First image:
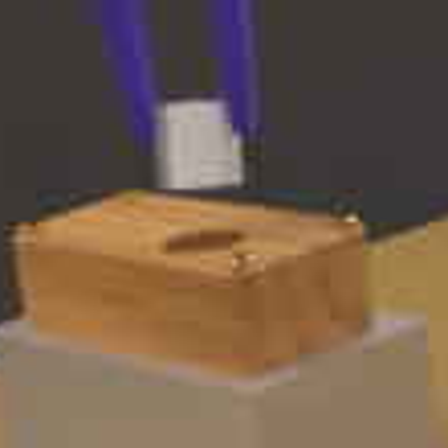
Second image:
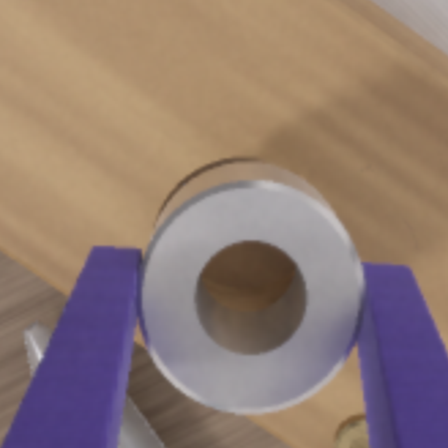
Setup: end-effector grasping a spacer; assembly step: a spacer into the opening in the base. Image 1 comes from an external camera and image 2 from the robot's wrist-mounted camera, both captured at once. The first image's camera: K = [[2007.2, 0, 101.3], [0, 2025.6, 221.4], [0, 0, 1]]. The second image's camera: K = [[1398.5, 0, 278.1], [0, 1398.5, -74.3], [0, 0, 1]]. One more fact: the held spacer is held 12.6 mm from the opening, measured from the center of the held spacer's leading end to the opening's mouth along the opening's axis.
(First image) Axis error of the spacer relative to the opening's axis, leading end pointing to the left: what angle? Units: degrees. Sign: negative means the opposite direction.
3

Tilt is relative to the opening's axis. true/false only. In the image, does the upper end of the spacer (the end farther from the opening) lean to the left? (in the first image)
false

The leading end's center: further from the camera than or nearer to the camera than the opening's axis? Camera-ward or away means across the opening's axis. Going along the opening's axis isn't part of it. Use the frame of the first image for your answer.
further

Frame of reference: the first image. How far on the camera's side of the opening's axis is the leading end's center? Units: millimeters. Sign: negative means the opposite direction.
-2.7

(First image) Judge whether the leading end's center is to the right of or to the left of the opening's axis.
right

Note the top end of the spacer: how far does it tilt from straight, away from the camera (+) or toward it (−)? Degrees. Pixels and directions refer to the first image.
11°

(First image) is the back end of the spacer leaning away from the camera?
yes
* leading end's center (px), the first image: (200, 186)
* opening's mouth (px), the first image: (203, 241)
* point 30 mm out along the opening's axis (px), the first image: (186, 116)
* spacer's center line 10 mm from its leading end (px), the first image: (197, 143)
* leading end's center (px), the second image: (247, 262)
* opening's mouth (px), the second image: (243, 246)
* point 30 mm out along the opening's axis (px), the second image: (244, 362)
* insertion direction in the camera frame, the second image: [-0.03, -0.12, 0.99]
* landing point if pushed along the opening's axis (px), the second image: (247, 221)
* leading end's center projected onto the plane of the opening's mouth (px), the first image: (207, 237)
